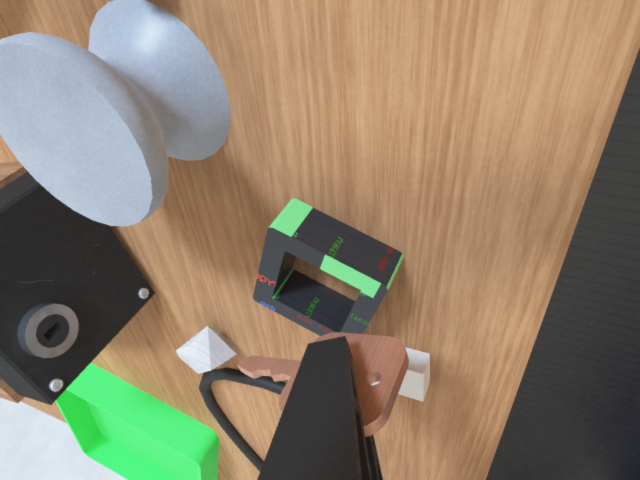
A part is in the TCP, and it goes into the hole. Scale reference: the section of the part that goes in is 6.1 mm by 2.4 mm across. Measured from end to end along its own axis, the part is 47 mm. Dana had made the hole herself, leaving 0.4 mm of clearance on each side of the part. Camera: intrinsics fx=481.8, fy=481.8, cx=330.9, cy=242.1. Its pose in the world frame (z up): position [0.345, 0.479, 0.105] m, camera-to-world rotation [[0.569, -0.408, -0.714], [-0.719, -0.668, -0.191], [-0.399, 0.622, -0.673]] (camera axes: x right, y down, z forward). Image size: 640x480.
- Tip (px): (240, 365)
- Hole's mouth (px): (53, 330)
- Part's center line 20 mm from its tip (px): (299, 373)
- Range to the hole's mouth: 20.4 cm
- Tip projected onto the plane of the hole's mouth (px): (61, 331)

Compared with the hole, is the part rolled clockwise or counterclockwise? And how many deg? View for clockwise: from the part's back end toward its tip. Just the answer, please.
Clockwise, 4 degrees

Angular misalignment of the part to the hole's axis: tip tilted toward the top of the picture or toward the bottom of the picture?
Down

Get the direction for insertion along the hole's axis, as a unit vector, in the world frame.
[-0.84, 0.54, 0.00]

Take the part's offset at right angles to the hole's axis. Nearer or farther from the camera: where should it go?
nearer

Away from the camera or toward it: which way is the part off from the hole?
away

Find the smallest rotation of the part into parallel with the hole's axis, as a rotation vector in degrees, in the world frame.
[-1, -1, -2]
